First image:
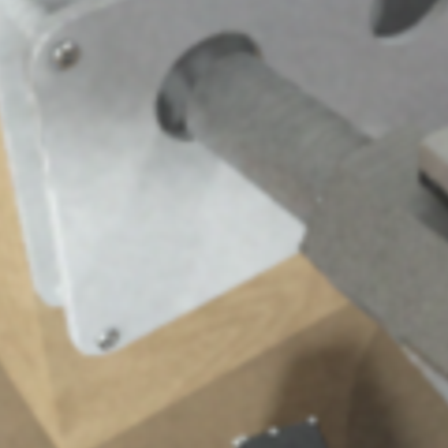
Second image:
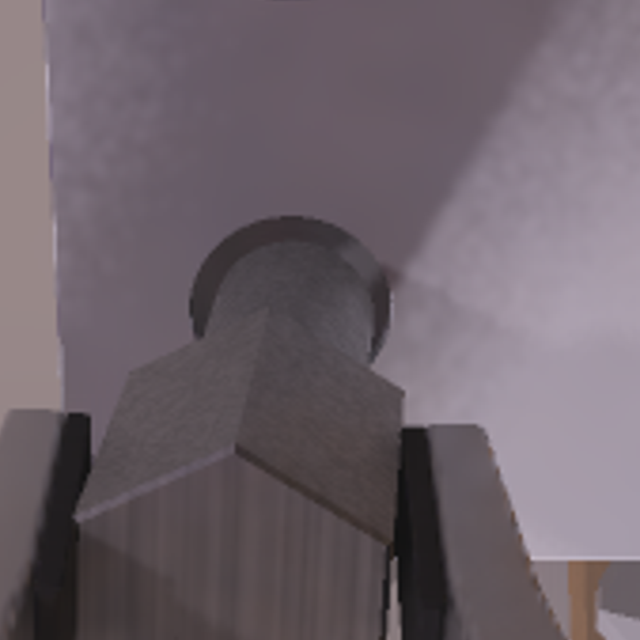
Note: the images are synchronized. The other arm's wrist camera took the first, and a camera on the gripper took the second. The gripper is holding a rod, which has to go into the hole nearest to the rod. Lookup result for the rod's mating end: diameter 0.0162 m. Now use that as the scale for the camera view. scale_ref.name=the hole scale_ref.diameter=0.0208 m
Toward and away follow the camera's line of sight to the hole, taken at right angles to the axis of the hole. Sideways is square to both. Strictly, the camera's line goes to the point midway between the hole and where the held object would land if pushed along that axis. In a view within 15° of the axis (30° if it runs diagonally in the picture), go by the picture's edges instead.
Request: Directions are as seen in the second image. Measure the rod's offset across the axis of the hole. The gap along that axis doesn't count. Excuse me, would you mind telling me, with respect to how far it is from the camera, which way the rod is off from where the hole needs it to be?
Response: Too near the camera
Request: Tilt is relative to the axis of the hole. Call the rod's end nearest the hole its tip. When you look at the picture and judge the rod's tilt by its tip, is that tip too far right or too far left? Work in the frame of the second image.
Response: The tip is too far right.
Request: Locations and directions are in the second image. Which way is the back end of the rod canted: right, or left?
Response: It's canted left.
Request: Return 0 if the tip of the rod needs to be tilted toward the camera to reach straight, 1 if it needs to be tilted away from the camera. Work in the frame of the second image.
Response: 0
